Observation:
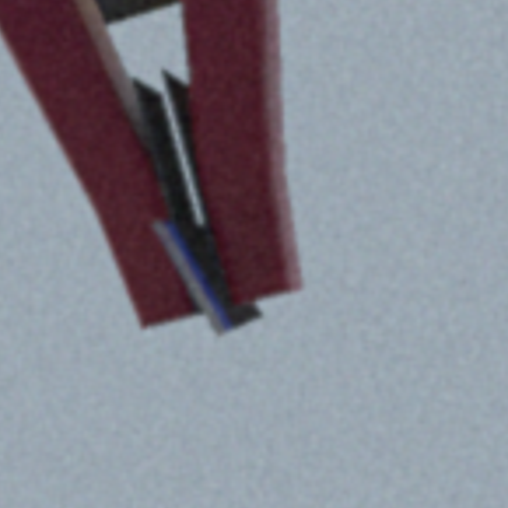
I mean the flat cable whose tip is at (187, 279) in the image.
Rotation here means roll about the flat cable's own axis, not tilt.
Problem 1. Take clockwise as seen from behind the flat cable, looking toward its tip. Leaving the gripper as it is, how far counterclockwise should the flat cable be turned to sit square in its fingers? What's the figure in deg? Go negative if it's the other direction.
15
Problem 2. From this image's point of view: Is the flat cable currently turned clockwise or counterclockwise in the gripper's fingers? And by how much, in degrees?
counterclockwise, 15°
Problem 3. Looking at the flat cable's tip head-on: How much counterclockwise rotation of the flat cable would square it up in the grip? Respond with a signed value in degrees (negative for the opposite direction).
-15
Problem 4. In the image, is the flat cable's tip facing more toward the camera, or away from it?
toward
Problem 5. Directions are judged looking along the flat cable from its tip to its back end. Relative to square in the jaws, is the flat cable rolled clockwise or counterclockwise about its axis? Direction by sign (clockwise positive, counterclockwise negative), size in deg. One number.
-15
